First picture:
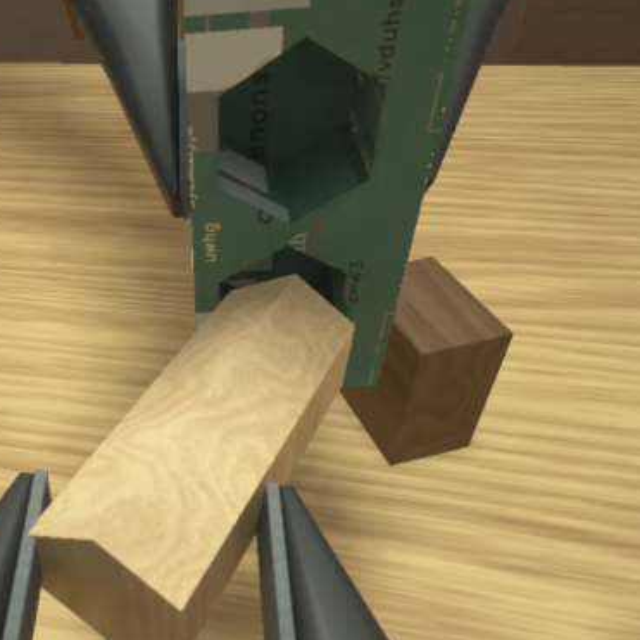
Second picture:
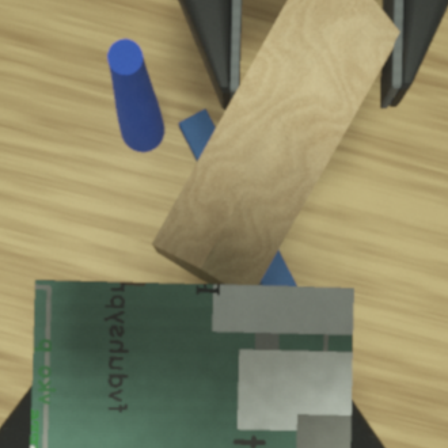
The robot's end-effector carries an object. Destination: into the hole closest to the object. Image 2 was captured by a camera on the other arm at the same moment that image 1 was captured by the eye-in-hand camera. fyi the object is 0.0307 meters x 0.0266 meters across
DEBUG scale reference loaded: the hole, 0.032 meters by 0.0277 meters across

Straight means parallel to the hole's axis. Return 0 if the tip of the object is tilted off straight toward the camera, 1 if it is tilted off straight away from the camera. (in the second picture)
1
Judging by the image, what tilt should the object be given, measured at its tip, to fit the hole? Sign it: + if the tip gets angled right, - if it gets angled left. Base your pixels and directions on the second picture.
28°
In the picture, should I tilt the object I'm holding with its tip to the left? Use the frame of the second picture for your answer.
No
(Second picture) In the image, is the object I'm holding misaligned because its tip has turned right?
No
